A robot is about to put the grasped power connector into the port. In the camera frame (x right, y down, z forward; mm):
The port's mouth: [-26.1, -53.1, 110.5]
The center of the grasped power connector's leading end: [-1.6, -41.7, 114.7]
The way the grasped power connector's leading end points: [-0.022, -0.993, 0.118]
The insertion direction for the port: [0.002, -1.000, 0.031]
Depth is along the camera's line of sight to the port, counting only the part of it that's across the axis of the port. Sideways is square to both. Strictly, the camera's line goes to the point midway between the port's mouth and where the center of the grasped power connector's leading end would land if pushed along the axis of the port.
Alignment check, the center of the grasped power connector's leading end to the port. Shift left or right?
left
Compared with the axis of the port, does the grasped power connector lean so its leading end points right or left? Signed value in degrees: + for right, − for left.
-1
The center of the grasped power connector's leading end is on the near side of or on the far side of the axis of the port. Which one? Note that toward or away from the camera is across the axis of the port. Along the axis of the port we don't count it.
far side
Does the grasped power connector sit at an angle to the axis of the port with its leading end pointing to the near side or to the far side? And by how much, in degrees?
5° to the far side
